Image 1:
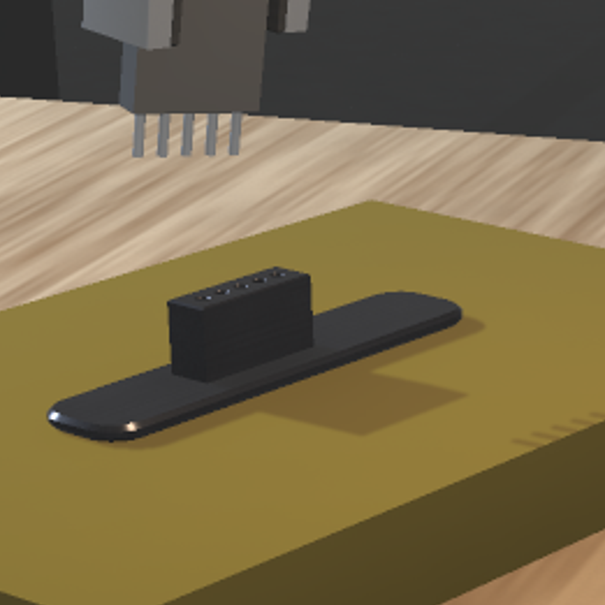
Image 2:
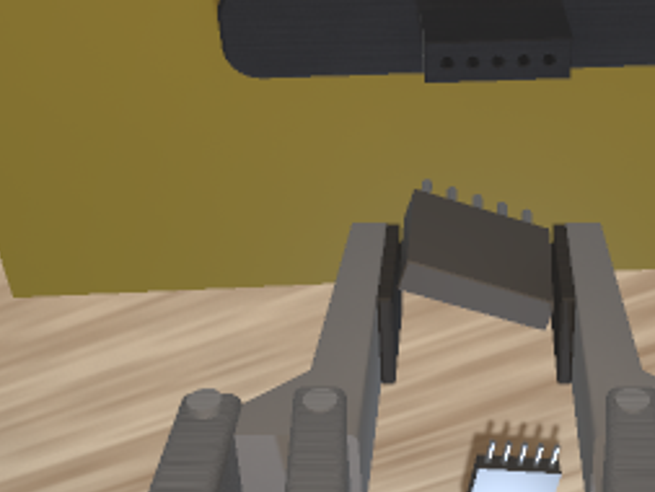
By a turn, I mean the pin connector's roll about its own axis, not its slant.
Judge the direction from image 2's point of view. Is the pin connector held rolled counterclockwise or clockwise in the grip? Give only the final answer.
Clockwise
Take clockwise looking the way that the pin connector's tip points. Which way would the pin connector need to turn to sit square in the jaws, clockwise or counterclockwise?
Counterclockwise
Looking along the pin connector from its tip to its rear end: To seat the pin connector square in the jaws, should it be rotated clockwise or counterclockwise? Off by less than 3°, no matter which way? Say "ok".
Clockwise
